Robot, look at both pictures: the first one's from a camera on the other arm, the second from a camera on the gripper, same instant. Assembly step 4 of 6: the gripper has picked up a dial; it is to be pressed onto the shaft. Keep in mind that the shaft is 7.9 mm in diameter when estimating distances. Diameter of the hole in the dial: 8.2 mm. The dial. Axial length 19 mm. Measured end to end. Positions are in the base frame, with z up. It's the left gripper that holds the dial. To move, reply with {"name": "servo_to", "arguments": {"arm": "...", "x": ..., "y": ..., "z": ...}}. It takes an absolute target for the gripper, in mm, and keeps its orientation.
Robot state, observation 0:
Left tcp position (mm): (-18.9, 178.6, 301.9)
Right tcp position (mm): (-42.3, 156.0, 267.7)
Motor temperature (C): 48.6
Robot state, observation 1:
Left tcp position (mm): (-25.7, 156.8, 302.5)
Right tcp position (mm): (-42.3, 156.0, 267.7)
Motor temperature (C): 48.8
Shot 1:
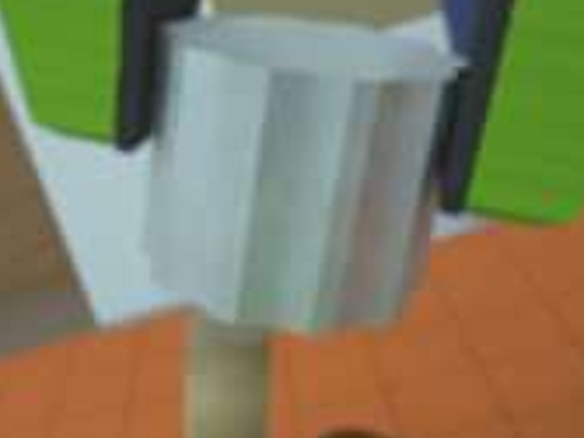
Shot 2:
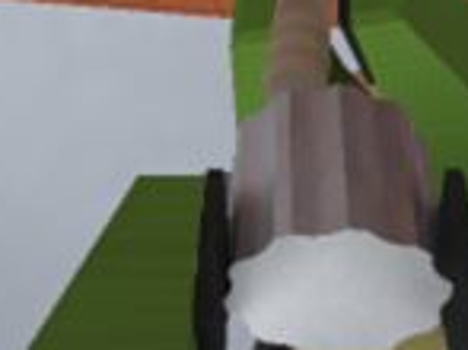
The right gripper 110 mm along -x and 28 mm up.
{"name": "servo_to", "arguments": {"arm": "right", "x": -152.3, "y": 156.0, "z": 295.7}}
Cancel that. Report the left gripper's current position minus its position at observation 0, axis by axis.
(-6.8, -21.8, 0.6)
